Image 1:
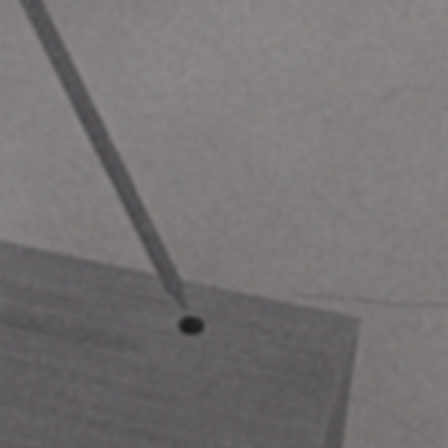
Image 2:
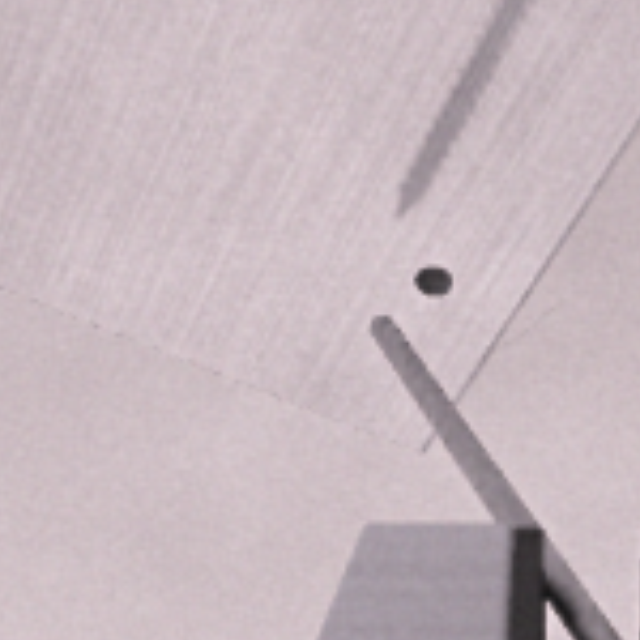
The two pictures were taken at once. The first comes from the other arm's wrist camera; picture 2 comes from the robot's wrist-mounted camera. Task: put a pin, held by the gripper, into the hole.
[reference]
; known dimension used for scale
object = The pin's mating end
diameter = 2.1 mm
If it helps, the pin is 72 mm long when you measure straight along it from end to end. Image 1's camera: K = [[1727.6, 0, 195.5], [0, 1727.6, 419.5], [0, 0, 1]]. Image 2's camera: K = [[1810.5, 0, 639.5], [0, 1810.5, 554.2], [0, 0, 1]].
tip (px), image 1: (185, 309)

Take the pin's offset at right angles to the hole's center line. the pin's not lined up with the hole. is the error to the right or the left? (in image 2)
to the left

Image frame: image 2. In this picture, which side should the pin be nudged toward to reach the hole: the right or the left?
It should be nudged toward the right.
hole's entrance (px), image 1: (191, 325)

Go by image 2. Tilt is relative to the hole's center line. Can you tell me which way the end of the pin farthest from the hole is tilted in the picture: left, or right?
Right

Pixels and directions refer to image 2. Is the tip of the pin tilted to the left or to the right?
The tip is tilted to the left.
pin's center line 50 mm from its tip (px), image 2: (542, 560)
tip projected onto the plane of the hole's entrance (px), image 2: (382, 263)
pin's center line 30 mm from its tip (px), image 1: (75, 89)
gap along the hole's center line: 7.2 mm
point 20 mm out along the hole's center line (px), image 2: (417, 440)

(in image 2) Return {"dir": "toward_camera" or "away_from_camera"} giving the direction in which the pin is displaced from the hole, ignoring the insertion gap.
{"dir": "toward_camera"}

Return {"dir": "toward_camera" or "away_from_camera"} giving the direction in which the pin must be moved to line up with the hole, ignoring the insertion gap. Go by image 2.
{"dir": "away_from_camera"}
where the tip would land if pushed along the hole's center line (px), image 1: (184, 352)
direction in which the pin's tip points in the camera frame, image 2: [-0.32, -0.39, 0.86]

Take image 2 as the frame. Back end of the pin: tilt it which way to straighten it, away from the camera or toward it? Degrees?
Away from the camera, 24°
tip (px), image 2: (375, 317)
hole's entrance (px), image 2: (433, 281)

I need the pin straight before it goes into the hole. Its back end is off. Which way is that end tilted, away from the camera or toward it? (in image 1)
Away from the camera.
